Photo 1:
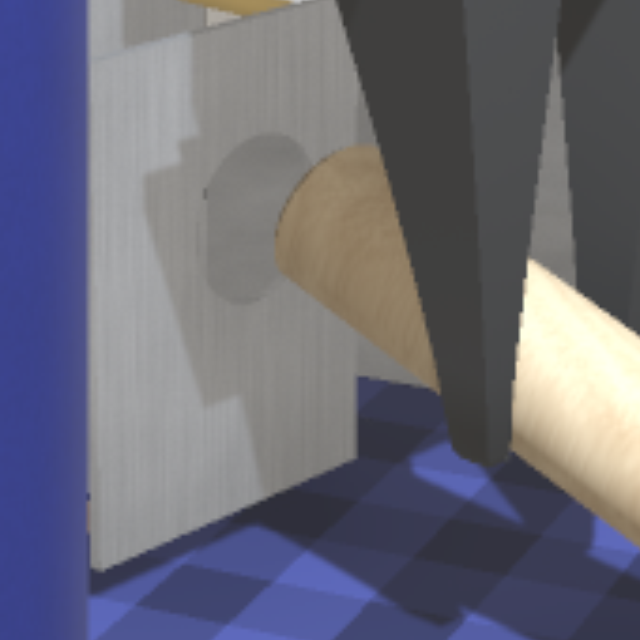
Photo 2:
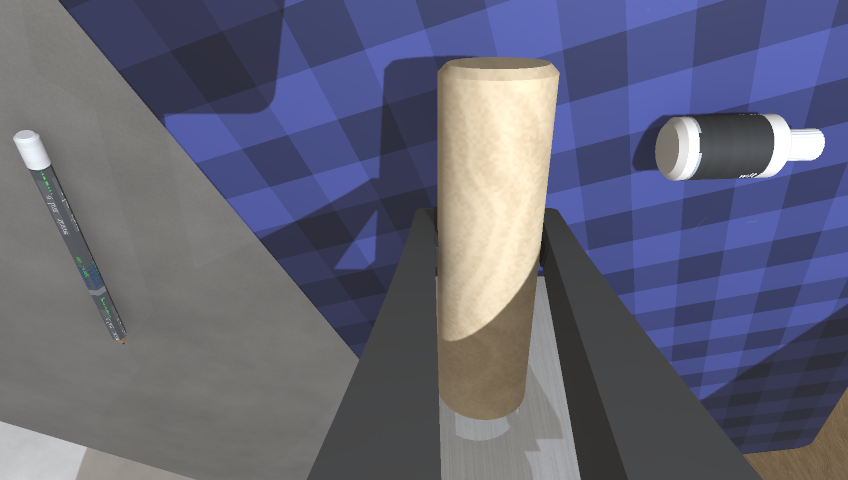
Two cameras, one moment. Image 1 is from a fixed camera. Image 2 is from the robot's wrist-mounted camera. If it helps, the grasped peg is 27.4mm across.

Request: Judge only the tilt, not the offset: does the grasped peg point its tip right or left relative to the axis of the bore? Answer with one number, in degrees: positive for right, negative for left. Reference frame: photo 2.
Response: 5
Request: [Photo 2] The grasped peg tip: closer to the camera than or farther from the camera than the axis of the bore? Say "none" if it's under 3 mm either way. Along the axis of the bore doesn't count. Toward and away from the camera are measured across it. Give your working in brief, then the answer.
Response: Photo 2: tip at [480, 390], bore at [475, 395]
Photo 1: tip at [323, 205], bore at [258, 218]
Let g be the gap along the axis, d the offset away from photo 2's camera, and s the offset to the right in photo 2
s ≈ 1.3 mm
In photo 2 it looks 1.9 mm out along the axis: 0.45 g + 0.89 d - 0.01 s = 1.9
In photo 1 it looks 10.2 mm out along the axis: 0.75 g + 0.14 d - 0.65 s = 10.2
Solving: g = 15.8 mm, d = -5.8 mm
Answer: closer
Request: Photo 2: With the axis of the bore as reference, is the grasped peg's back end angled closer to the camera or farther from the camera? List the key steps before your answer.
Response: If it were straight, the grasped peg would be seen about 27° from end-on
It's seen about 46° from end-on
Its back end leans 46 - 27 = 19° farther from the camera, so its tip points closer to the camera
Answer: farther
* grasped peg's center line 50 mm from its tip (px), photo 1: [533, 361]
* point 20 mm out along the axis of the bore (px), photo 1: [339, 244]
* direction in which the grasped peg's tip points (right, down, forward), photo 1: [-0.71, -0.46, 0.52]
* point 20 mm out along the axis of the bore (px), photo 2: [480, 367]
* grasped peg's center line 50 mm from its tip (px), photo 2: [487, 252]
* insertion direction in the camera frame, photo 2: [0.00, 0.70, 0.72]
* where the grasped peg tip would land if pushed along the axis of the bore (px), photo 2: [476, 412]
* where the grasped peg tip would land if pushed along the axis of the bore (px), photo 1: [258, 186]
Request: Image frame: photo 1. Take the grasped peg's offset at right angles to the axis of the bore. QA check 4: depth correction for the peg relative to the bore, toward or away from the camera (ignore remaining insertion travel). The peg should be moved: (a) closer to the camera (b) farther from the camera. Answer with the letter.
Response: b
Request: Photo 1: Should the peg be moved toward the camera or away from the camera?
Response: away from the camera
